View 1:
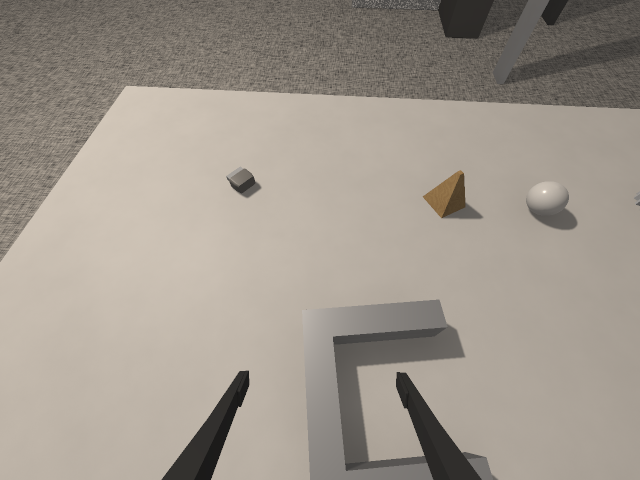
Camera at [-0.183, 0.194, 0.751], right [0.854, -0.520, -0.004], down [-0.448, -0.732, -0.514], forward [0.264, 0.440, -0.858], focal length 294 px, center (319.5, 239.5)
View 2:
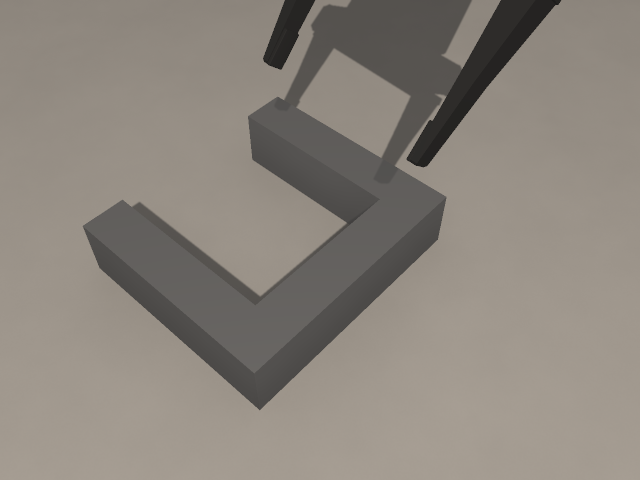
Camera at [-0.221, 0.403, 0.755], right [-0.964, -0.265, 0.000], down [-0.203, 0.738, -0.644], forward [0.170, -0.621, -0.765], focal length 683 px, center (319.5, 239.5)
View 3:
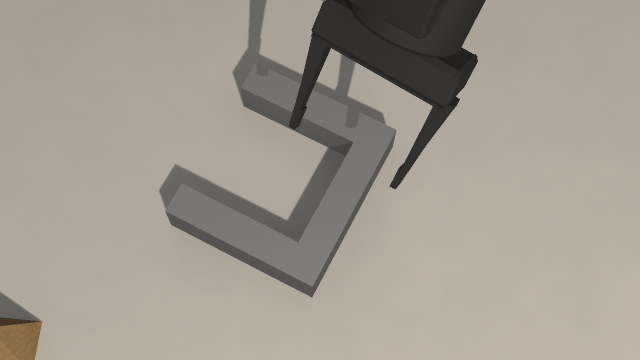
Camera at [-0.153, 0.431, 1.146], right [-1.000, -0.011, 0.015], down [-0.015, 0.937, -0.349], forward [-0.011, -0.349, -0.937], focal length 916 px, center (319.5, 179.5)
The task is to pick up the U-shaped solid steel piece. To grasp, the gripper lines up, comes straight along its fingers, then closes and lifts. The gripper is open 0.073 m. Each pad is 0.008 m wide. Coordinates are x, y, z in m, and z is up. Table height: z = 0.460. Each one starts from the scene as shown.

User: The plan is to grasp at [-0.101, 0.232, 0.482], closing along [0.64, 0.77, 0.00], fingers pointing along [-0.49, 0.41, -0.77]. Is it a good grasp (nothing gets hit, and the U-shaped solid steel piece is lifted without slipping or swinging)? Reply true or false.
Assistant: false

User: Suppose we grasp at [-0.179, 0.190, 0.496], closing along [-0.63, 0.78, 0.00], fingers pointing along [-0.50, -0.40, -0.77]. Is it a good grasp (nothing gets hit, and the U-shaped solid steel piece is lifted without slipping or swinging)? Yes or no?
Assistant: No
